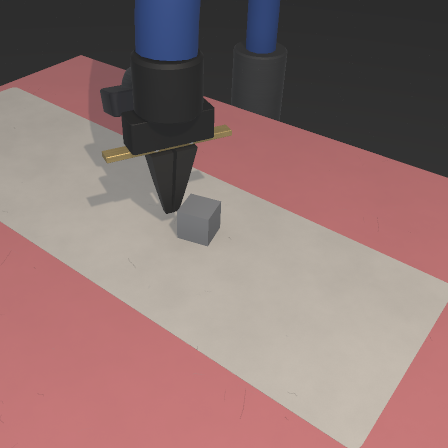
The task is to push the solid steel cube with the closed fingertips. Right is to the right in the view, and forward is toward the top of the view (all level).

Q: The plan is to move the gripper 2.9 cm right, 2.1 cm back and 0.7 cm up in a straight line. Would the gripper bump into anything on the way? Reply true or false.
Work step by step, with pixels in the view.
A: Path of the gripper's tip: (171, 211) to (199, 219)
Height above the table: 1.7 cm to 2.4 cm
After 0.4 cm, a finger hits the solid steel cube at (185, 200).
Answer: true
